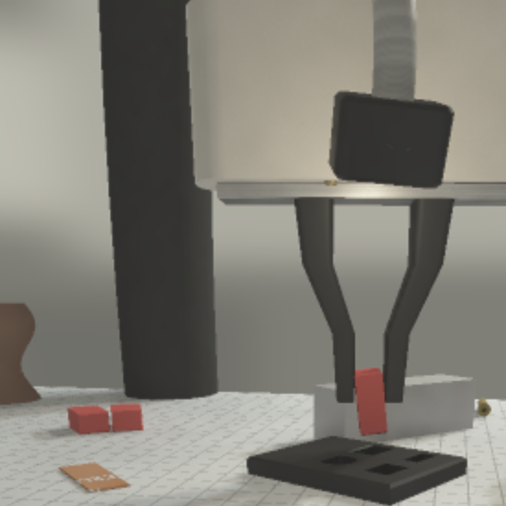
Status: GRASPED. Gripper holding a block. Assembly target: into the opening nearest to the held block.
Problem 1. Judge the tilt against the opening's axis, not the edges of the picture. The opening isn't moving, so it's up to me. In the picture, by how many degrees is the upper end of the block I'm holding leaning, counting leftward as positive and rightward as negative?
7°
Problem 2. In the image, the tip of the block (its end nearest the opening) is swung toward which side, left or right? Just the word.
right
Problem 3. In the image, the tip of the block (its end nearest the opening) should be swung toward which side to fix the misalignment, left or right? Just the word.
left
